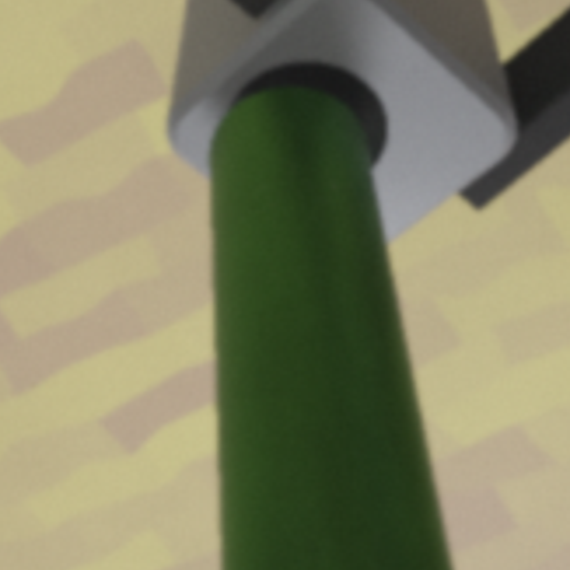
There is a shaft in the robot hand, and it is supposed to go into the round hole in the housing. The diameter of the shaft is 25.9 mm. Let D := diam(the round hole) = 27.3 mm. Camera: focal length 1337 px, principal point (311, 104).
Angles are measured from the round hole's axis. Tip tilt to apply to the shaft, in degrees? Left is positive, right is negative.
-5°

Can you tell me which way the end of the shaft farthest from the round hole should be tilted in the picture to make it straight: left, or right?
Left

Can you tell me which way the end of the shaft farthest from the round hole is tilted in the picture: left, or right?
Right

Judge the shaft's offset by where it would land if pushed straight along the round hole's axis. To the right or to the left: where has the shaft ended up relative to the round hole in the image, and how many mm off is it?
To the left, 3.1 mm
